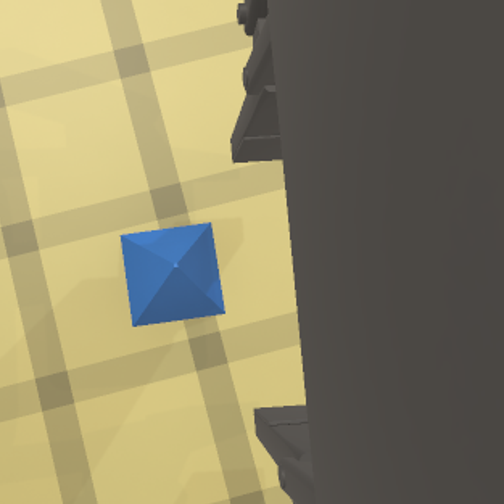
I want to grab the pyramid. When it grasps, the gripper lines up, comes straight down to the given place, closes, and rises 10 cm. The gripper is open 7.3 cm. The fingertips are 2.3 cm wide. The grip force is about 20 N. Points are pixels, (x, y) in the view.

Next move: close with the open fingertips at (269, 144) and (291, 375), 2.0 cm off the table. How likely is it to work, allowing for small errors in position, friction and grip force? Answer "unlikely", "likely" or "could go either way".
unlikely
